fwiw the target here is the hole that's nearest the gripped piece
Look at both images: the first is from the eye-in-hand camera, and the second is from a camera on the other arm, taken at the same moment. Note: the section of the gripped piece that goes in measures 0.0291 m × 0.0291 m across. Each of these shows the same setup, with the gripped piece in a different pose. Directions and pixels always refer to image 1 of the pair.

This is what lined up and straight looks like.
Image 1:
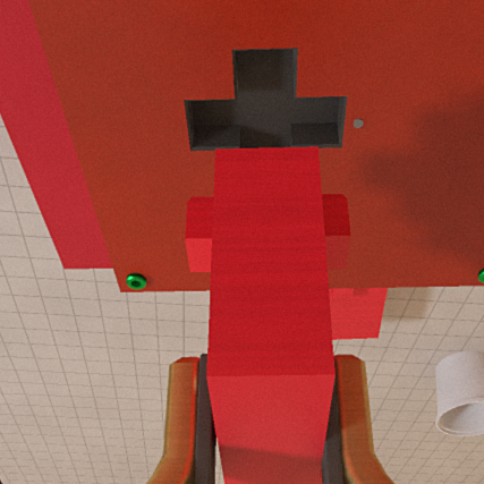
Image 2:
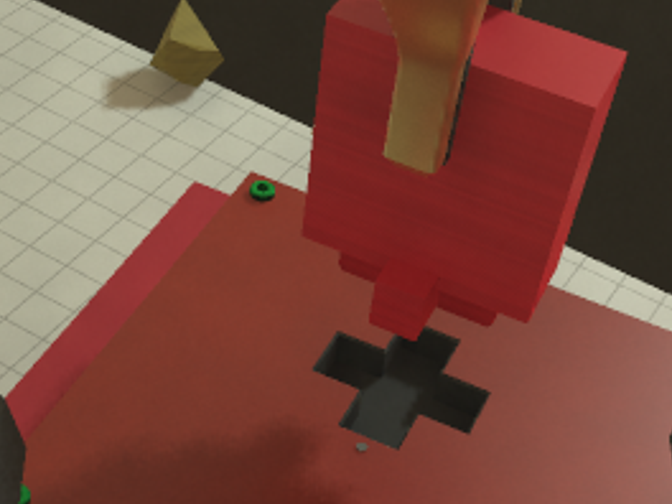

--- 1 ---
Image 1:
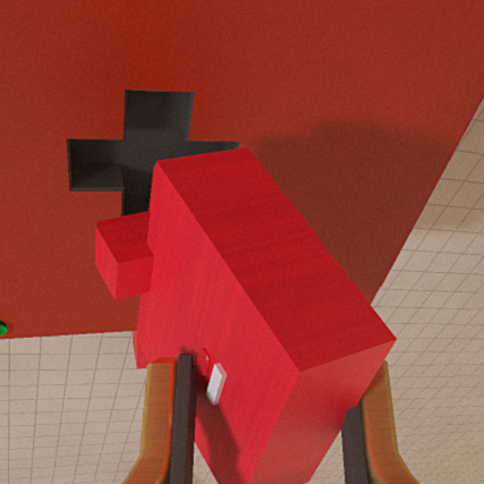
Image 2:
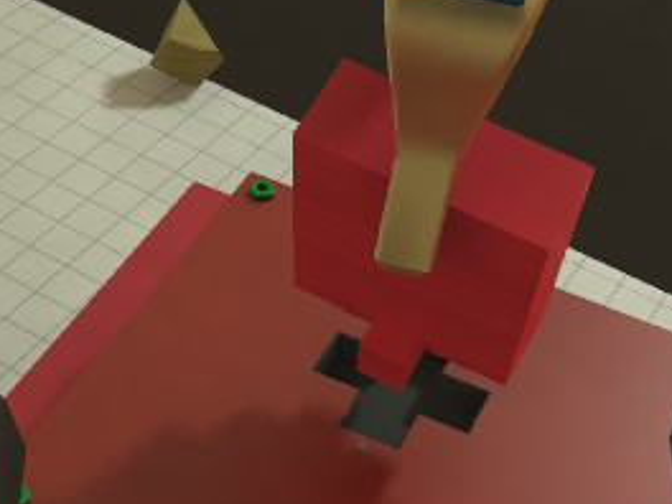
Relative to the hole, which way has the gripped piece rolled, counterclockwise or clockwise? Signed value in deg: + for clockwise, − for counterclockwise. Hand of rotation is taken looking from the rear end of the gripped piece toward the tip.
3

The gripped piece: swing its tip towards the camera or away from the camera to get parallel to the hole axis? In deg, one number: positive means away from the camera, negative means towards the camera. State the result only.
2

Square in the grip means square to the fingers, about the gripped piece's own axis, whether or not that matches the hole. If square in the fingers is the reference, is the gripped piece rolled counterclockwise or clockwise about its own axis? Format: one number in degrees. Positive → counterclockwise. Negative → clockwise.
-16
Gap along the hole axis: 15.9 mm
